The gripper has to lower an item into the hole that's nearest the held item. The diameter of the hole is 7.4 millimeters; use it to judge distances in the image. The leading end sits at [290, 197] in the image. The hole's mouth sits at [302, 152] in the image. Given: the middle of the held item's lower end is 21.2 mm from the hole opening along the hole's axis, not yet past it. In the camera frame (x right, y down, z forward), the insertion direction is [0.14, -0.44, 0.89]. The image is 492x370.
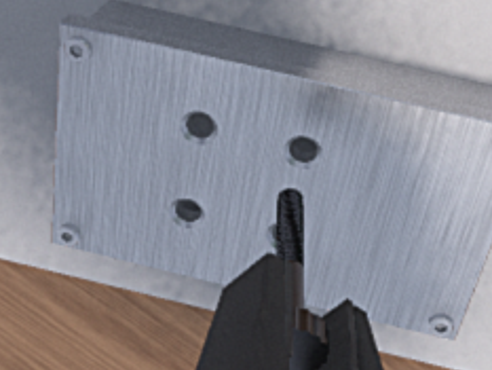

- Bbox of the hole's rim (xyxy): [288, 139, 317, 165]
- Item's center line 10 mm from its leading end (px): [290, 229]
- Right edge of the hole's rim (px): [317, 156]
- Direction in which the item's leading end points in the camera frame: [0.00, -0.56, 0.83]
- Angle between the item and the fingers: 0°
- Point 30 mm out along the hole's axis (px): [284, 224]
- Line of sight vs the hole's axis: 32°
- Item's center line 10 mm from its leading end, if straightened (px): [283, 224]
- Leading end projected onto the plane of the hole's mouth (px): [302, 149]

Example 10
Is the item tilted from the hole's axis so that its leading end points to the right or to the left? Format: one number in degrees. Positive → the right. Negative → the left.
-9

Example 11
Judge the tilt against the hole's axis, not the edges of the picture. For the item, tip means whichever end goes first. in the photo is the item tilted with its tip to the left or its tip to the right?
left

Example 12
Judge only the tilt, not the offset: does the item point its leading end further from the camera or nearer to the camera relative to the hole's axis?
Nearer

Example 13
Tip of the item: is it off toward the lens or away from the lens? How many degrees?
Toward the lens, 6°
